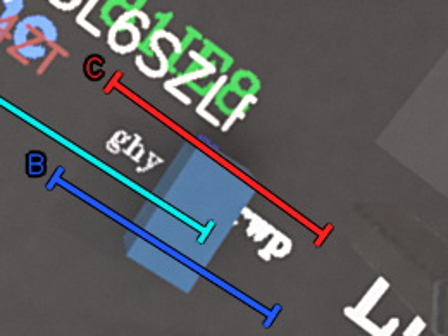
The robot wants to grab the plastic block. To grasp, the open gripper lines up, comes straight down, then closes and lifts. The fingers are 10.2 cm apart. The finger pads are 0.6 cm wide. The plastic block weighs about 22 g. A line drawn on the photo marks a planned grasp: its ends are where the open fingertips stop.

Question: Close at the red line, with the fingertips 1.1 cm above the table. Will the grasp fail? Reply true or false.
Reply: false
